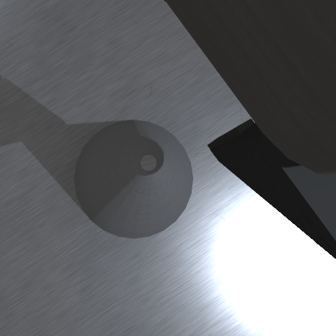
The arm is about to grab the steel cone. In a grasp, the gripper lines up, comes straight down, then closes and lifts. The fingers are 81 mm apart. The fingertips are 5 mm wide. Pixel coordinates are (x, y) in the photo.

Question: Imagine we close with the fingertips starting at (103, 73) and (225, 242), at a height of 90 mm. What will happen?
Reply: It slips out as the fingers close.
